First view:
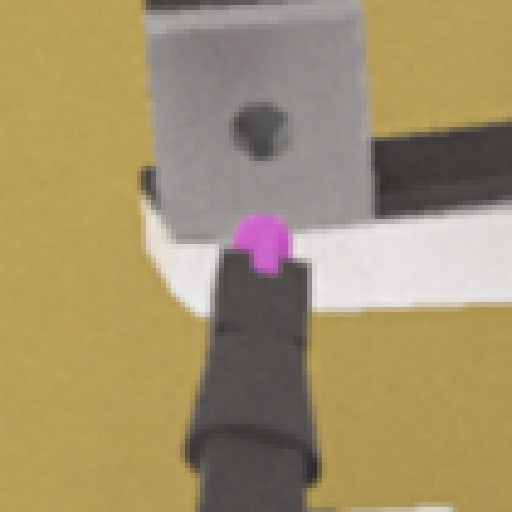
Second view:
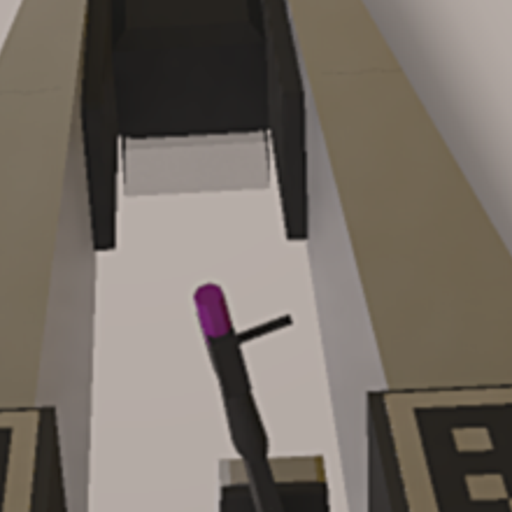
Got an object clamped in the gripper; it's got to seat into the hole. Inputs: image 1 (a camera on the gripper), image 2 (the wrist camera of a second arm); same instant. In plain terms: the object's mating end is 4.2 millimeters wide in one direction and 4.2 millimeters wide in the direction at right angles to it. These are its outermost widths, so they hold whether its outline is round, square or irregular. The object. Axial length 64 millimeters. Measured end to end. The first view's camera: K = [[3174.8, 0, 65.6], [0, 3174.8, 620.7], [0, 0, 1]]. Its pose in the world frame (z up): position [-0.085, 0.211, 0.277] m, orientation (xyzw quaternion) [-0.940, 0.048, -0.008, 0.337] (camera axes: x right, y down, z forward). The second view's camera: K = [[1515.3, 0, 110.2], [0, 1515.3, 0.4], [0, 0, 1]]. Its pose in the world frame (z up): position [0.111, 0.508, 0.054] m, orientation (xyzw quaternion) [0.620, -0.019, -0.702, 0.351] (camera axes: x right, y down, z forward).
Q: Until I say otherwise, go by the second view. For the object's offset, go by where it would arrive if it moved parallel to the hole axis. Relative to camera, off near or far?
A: Far

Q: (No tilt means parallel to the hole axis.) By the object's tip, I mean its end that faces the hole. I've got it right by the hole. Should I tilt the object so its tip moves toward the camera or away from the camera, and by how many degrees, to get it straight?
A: Tip away from the camera, 4°

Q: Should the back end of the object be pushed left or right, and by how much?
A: Left, 9°

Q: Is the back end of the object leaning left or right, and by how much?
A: Right, 9°
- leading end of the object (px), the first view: [262, 238]
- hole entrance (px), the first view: [261, 131]
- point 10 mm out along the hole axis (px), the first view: [265, 165]
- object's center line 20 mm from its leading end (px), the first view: [256, 365]
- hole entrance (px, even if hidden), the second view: [194, 146]
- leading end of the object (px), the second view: [208, 294]
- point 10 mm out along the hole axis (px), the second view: [198, 205]
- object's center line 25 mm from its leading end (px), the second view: [239, 404]
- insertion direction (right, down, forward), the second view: [-0.08, -0.83, -0.55]
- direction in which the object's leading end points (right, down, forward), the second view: [-0.23, -0.77, -0.59]
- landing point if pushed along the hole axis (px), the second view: [199, 141]
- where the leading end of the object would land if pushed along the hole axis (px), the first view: [250, 139]

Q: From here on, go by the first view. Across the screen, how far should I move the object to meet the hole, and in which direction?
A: 1.0 mm to the right

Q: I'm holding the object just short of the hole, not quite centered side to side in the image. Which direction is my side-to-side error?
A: Leftward.

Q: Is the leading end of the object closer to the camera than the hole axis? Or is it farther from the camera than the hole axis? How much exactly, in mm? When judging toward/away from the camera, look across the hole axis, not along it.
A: 0.5 mm farther

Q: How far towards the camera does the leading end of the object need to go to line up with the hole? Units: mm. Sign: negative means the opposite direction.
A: 0.5

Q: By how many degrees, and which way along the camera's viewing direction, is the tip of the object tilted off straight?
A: 8° toward the camera

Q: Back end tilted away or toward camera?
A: away
